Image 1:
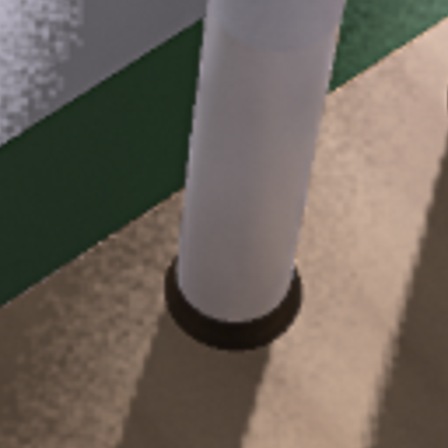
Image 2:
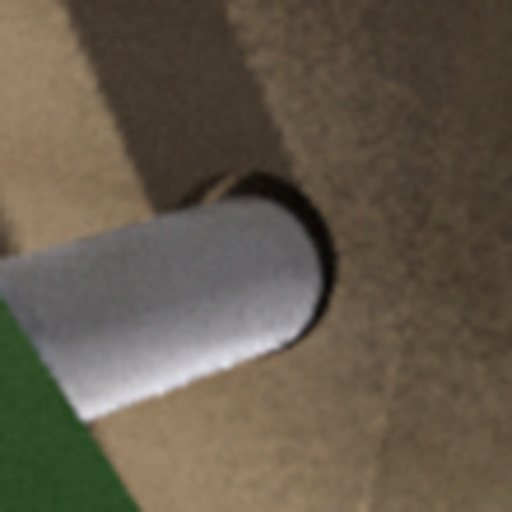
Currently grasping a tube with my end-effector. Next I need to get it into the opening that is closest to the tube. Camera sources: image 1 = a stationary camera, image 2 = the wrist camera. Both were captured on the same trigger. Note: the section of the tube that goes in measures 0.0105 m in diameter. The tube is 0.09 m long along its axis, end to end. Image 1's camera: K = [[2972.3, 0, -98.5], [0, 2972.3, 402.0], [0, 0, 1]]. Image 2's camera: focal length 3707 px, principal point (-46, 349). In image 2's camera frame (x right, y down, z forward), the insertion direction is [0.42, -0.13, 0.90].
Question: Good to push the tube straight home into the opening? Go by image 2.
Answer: Yes. It's lined up and straight, so push it straight in.
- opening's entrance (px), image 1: (233, 290)
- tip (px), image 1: (232, 276)
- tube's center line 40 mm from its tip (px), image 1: (271, 27)
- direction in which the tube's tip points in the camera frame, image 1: [0.02, 0.45, 0.89]
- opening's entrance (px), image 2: (248, 263)
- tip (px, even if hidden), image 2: (249, 273)
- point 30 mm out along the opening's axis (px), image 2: (73, 319)
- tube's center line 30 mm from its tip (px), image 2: (70, 332)
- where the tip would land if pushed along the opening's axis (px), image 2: (256, 271)
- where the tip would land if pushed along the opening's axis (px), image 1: (231, 283)
